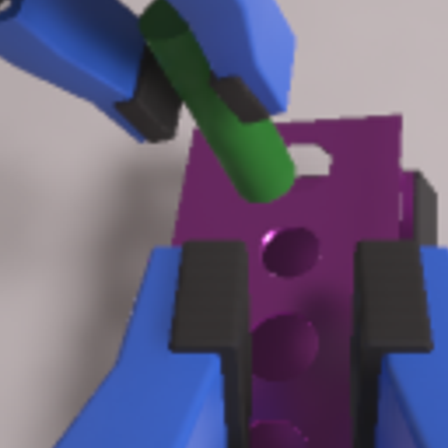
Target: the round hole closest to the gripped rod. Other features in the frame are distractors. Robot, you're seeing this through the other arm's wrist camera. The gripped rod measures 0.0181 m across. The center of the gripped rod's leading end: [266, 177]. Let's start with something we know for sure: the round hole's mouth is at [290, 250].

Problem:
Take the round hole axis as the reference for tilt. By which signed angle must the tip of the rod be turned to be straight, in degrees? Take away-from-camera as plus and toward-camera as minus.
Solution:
+4°
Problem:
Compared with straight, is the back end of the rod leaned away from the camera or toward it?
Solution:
Away from the camera
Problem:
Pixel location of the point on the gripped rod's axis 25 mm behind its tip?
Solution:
[234, 121]
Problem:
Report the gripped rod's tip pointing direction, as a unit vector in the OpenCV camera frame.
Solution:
[0.31, 0.63, 0.71]
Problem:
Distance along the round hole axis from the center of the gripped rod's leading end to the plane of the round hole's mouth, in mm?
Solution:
38.3 mm
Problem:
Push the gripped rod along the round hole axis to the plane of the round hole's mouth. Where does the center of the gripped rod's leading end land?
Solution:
[294, 250]
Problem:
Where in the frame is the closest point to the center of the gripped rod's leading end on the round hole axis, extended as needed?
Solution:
[261, 177]
